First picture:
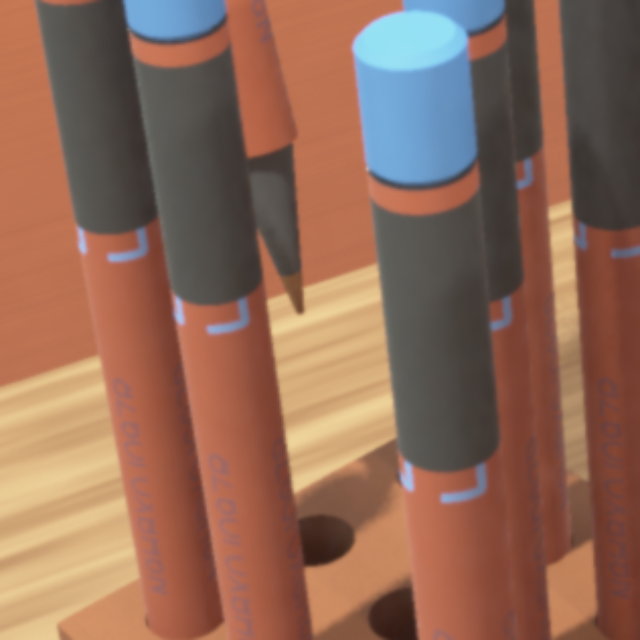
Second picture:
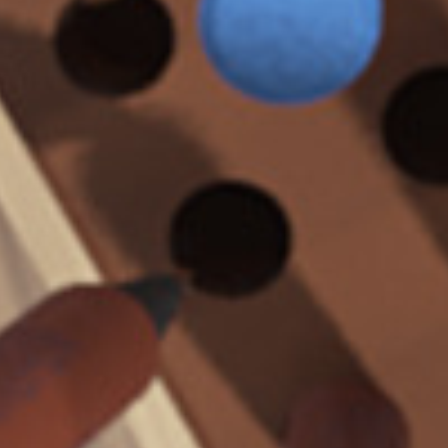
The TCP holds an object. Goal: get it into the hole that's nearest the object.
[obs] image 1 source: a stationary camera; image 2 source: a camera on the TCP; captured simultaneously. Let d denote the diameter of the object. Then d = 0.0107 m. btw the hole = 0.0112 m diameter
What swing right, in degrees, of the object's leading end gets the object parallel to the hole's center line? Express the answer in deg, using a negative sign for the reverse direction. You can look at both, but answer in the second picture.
-13.4
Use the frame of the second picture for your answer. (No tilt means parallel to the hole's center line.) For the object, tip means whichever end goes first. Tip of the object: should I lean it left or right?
Left.
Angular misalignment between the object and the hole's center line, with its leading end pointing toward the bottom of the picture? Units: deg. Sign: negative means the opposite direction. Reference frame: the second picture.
-6.2
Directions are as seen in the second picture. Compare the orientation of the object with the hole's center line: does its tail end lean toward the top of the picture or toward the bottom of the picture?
Down
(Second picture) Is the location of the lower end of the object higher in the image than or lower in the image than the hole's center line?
Higher
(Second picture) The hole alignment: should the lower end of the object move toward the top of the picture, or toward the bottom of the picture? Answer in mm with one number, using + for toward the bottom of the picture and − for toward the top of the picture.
2.1
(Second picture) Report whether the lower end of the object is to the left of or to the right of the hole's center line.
Left
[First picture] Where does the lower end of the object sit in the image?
(300, 313)
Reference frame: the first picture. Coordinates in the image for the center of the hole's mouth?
(315, 540)
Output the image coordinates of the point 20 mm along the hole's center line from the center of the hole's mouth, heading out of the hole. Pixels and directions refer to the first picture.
(299, 424)
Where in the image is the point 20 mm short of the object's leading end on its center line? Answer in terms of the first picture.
(265, 172)
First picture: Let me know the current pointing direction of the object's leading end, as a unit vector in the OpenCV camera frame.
[0.21, 0.93, 0.29]
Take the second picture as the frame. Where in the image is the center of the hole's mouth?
(230, 239)
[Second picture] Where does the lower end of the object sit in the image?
(185, 274)
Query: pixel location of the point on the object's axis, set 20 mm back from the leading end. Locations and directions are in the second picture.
(108, 335)
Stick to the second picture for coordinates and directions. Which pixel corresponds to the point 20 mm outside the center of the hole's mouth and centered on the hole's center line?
(219, 271)
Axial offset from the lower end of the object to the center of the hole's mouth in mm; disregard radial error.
36.3 mm
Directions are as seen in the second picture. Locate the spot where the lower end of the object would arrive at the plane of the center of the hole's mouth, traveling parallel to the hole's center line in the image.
(208, 216)
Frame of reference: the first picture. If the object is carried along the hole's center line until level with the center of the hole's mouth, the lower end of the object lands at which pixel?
(328, 529)
